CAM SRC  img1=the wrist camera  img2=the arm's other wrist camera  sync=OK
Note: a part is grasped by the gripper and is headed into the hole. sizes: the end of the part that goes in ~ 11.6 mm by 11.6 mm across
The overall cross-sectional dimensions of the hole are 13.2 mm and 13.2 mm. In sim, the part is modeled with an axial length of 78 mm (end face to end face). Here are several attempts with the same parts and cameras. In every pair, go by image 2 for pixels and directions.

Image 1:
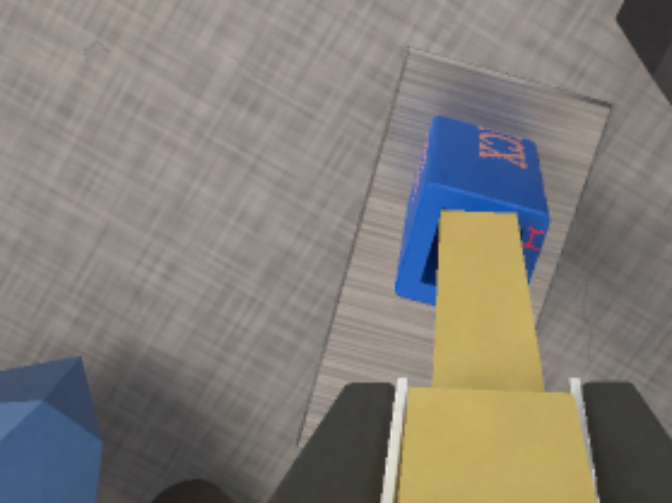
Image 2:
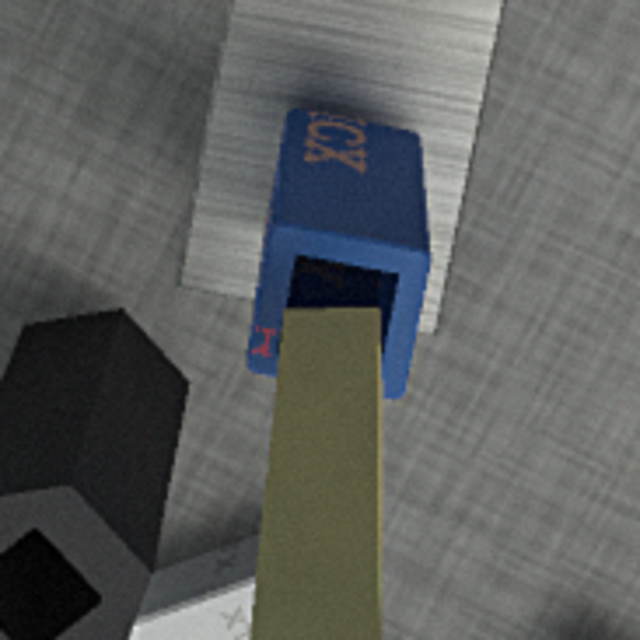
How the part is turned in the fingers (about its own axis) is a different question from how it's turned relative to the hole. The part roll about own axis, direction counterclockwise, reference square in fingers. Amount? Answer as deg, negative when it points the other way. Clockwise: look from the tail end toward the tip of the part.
-4

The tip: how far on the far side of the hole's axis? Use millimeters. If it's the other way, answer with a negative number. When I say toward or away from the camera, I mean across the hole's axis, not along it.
3

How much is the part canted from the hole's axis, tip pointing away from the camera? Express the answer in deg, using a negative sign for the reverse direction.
-3

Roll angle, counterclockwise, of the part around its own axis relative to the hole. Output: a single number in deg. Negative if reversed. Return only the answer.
13

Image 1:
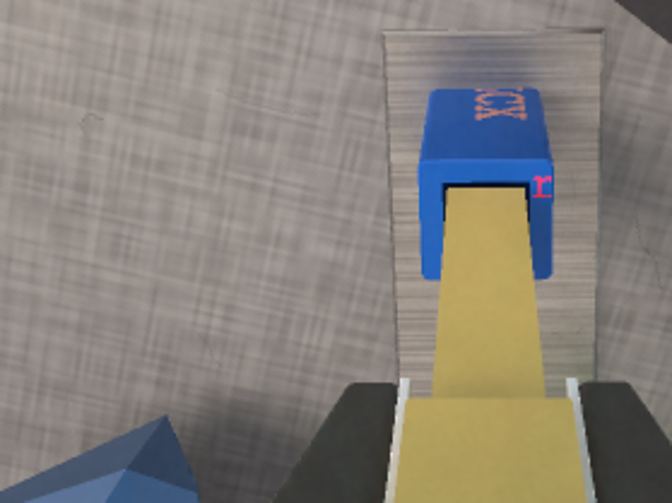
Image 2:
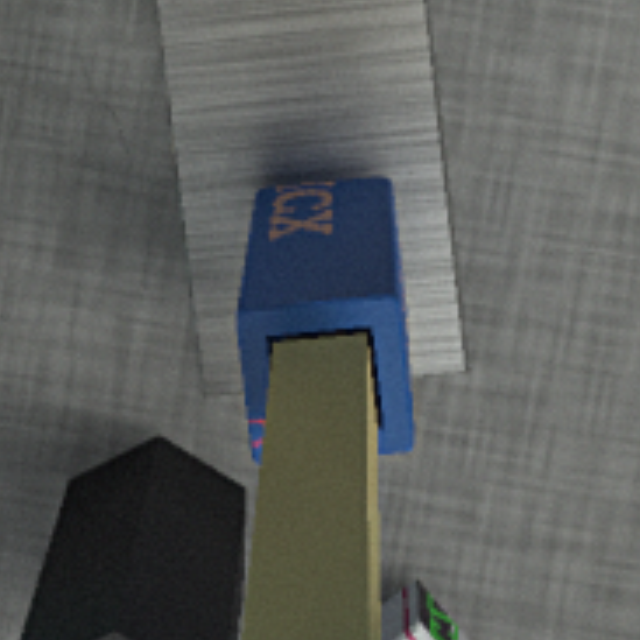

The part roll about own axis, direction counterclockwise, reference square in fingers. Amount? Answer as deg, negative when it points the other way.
0

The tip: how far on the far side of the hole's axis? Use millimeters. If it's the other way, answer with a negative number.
0

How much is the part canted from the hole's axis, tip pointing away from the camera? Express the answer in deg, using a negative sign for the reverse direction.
0

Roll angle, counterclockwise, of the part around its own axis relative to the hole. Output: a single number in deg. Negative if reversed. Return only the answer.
0

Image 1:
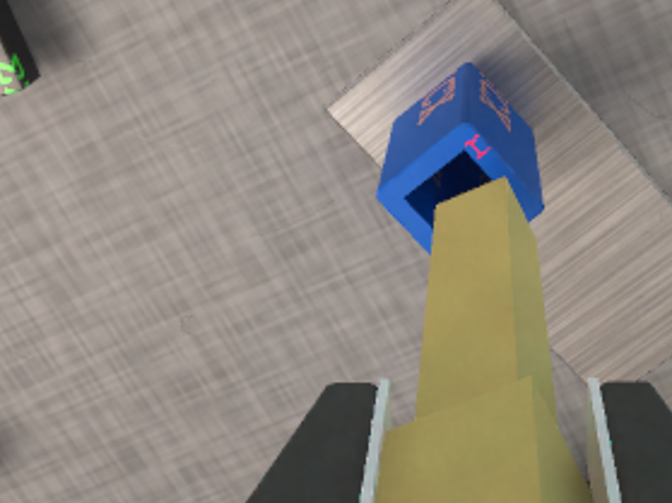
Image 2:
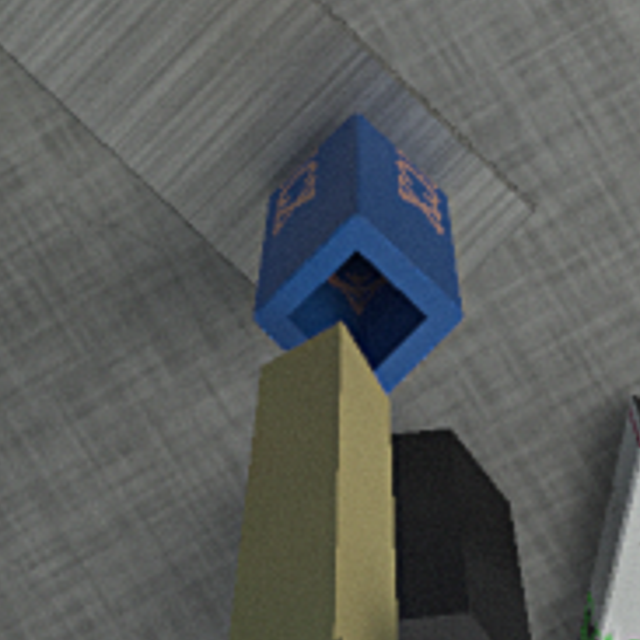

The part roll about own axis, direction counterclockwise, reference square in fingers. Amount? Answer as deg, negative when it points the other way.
24

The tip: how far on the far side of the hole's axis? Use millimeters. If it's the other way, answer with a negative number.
2

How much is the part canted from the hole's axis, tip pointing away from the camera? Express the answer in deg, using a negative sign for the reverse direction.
0

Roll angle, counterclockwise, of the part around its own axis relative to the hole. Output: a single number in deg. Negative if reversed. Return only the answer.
-16
